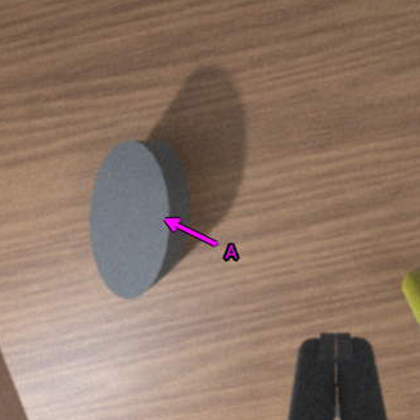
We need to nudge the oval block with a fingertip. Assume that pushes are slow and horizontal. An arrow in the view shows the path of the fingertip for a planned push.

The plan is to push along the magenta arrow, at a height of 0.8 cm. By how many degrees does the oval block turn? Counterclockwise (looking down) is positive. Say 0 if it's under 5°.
0
